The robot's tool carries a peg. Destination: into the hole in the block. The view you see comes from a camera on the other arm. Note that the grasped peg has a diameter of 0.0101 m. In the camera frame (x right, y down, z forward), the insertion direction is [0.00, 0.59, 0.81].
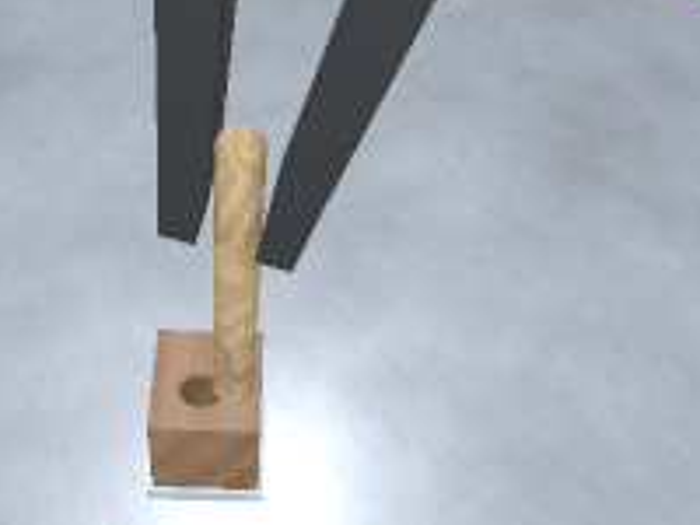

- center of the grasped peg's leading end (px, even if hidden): (233, 390)
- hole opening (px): (201, 389)
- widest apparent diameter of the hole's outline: 42 px
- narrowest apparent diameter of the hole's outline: 31 px
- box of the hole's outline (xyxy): [180, 373, 221, 405]
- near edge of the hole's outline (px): (201, 405)
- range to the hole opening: 26.3 cm
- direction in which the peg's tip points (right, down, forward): [-0.01, 0.58, 0.81]
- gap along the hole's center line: 1 mm
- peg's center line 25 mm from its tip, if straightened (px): (233, 318)
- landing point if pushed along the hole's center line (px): (233, 394)

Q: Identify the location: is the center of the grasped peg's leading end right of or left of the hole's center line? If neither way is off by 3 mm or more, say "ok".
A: right

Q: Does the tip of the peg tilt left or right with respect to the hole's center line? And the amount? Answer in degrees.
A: 1° left

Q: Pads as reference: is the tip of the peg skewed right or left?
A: right
